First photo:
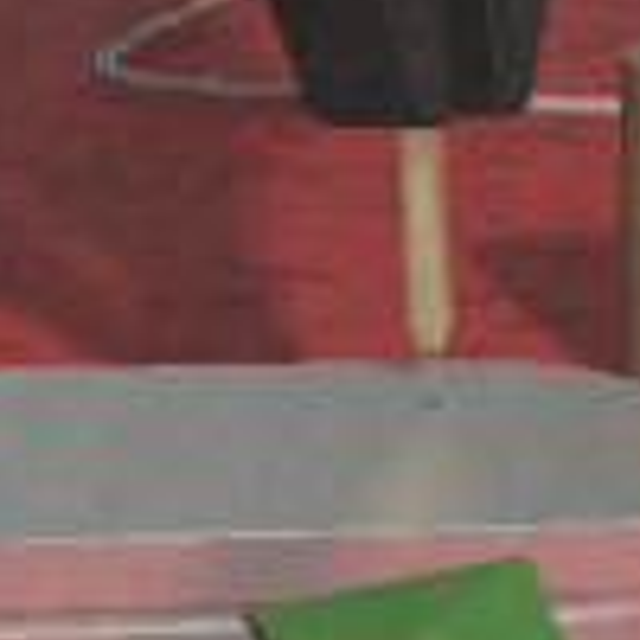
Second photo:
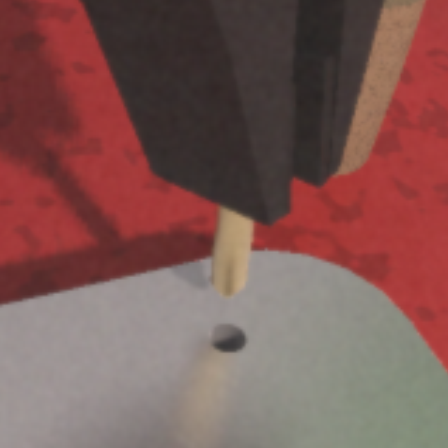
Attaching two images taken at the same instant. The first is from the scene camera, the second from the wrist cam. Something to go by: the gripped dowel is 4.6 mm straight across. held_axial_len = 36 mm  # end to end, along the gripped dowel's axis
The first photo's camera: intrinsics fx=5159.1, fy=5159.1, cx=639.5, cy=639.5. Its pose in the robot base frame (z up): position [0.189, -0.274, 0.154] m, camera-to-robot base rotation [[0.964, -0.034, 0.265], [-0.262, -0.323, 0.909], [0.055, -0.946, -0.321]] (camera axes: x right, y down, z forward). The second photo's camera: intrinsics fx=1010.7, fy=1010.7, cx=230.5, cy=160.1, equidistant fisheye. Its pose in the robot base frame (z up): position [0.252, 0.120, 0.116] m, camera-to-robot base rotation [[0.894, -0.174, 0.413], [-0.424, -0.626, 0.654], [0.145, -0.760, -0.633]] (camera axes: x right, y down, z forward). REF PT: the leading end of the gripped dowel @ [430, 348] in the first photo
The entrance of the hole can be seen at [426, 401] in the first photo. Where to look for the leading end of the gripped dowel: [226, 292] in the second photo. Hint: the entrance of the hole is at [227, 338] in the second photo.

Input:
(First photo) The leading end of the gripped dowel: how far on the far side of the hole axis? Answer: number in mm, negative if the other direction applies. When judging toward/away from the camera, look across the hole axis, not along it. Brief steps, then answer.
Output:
The first photo: bottom at [430, 348], hole at [426, 401]
The second photo: bottom at [226, 292], hole at [227, 338]
Let g be the gap along the axis, d the offset away from the first photo's camera, and s the offset to the right in the first photo
s ≈ 0.2 mm
In the first photo it looks 5.2 mm out along the axis: 0.96 g + 0.28 d = 5.2
In the second photo it looks 5.8 mm out along the axis: 0.65 g + 0.71 d + 0.27 s = 5.8
Solving: g = 4.2 mm, d = 4.3 mm
Final answer: 4.3

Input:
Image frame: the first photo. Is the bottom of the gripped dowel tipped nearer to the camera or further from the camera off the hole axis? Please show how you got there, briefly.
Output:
If it were straight, the gripped dowel would be seen about 74° from end-on
It's seen about 70° from end-on
Its top leans 74 - 70 = 4° nearer to the camera, so its bottom points further from the camera
Final answer: Further
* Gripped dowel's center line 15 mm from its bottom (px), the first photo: [422, 201]
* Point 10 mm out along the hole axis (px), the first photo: [430, 301]
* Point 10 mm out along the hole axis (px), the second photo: [239, 286]
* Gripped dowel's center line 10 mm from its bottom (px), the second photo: [232, 243]
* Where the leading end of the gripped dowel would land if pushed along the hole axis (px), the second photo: [222, 312]
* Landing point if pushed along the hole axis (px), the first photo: [428, 389]
